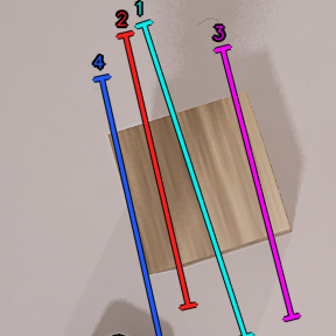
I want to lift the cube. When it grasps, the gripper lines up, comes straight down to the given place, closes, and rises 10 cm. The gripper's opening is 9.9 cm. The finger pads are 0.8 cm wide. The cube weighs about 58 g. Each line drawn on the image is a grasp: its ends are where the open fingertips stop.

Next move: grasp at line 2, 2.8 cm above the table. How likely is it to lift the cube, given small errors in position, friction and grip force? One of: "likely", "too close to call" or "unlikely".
likely
